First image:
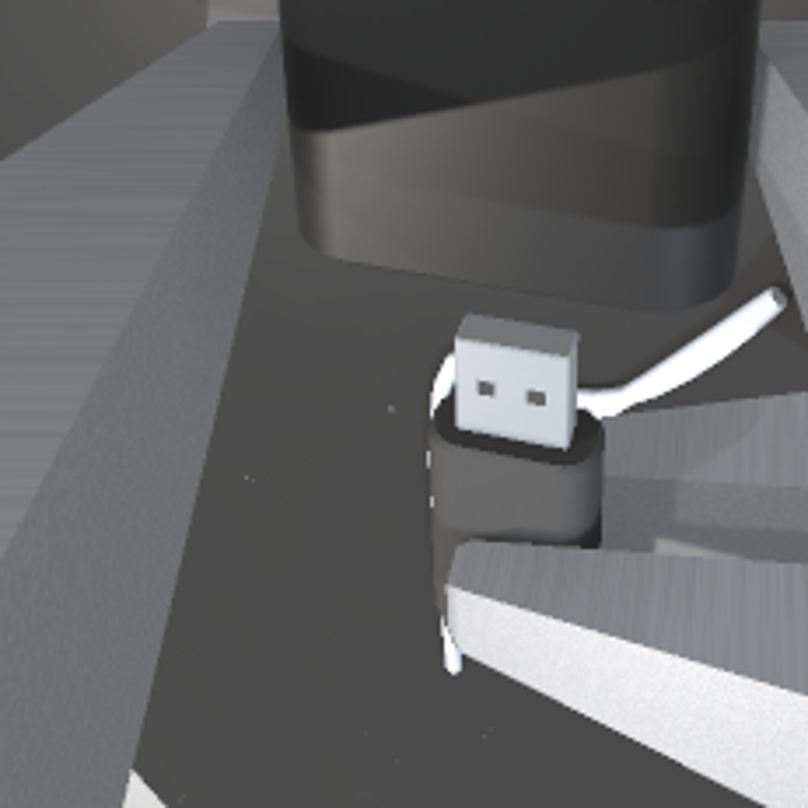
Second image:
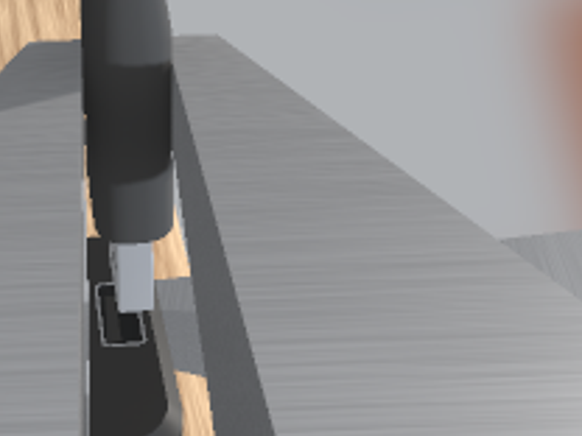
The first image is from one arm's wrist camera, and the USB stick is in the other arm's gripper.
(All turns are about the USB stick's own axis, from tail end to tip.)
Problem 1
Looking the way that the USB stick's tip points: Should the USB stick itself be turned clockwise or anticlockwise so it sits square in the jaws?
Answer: Clockwise
